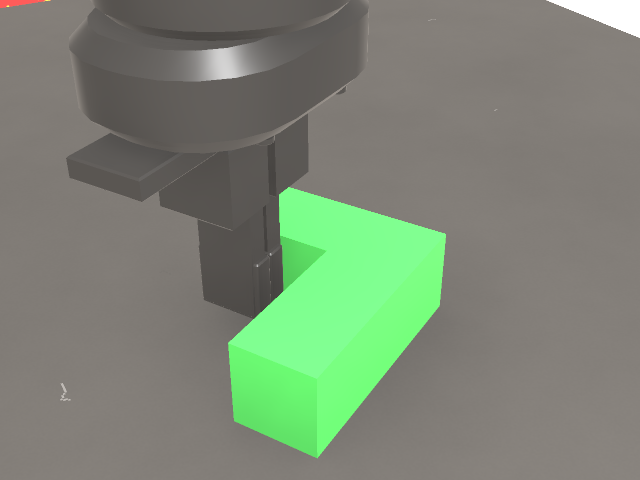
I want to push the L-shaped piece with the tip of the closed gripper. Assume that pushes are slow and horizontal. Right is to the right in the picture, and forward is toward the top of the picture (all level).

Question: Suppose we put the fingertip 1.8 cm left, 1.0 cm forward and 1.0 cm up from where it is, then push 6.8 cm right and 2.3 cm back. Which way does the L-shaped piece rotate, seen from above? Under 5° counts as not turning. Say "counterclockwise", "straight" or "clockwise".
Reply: straight
